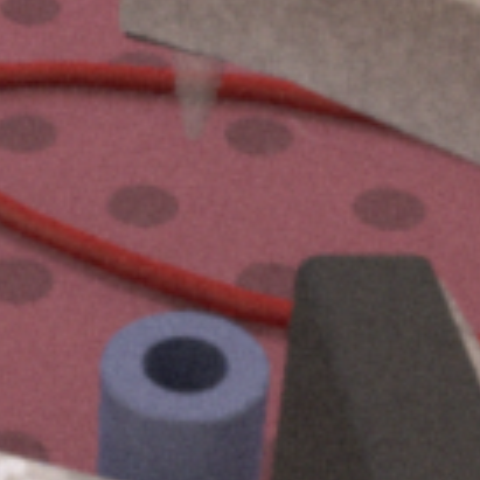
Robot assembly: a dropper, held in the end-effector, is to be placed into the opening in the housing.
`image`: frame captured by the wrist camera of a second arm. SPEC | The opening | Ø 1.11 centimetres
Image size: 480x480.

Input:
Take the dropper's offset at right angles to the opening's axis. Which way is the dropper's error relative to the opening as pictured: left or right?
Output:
Left
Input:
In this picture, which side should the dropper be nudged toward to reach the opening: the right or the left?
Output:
It should be nudged toward the right.
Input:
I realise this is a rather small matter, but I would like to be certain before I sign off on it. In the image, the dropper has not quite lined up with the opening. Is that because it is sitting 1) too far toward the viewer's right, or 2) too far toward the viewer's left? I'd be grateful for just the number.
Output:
2
